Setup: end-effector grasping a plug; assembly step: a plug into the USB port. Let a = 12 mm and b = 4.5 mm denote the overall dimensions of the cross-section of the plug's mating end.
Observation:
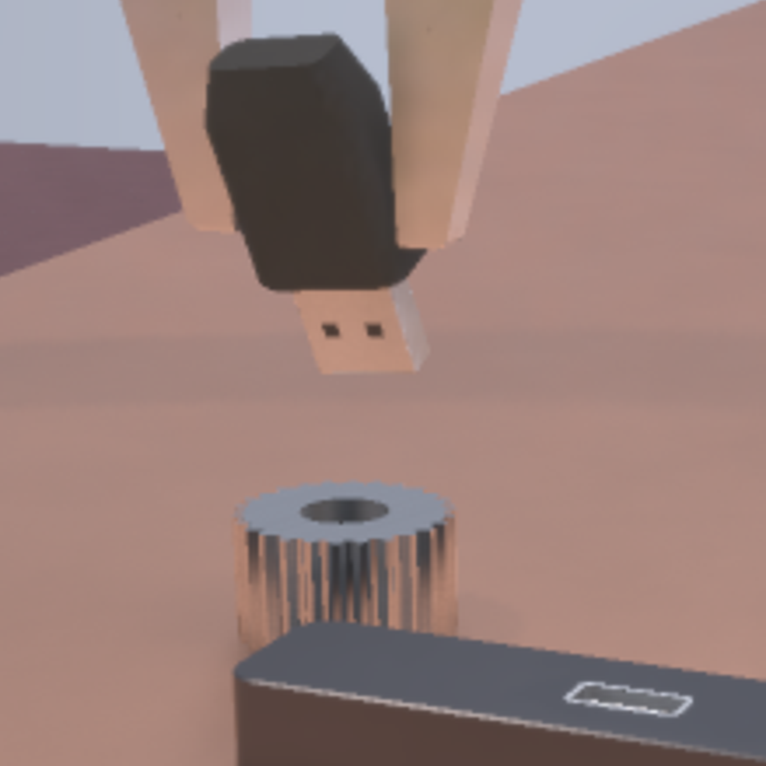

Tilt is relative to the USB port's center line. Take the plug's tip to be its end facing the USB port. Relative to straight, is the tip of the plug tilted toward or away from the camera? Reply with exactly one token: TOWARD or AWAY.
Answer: AWAY
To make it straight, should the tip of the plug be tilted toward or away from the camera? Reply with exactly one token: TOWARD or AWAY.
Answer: TOWARD
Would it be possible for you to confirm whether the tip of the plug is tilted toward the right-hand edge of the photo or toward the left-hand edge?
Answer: It is tilted toward the right-hand edge.
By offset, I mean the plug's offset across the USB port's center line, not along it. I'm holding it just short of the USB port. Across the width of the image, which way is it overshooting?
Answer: To the left.
